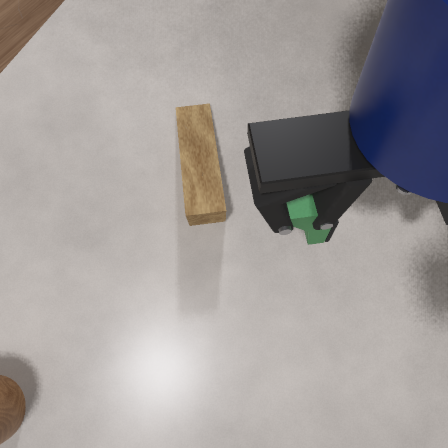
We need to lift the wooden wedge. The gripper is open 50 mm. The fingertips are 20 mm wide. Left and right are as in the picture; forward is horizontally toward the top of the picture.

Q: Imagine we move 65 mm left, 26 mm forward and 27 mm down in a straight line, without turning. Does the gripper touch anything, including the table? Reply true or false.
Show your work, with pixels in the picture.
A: Path of the gripper's tip: (380, 213) to (228, 174)
Height above the table: 74 mm to 47 mm
Nothing is in the way.
Answer: false
